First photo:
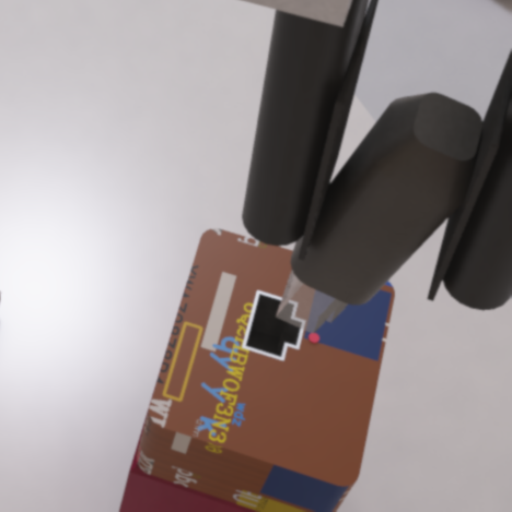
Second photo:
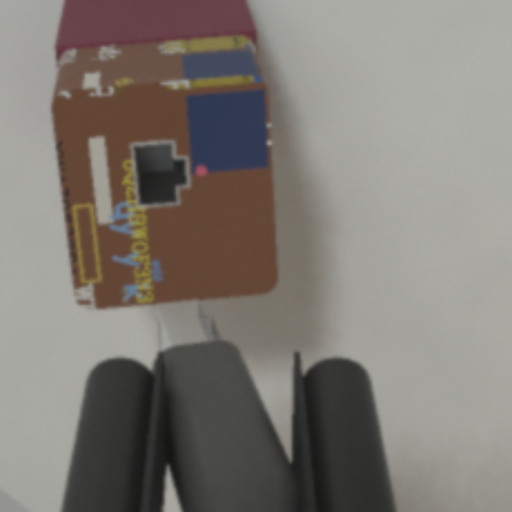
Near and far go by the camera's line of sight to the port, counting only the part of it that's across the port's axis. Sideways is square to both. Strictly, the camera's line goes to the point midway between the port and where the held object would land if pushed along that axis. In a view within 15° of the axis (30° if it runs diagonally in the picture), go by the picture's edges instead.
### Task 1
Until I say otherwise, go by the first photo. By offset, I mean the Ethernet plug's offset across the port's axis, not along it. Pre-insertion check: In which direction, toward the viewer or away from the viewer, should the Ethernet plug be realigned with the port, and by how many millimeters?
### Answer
Away from the viewer, 12 mm
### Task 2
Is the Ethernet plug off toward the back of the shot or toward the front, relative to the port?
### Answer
Toward the front
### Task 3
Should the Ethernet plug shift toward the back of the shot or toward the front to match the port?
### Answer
Toward the back
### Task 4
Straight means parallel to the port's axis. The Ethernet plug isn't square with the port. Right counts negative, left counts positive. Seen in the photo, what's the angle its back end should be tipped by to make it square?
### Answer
9°
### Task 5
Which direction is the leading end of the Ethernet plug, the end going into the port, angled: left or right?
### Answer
left
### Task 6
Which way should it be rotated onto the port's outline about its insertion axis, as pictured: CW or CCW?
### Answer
CCW
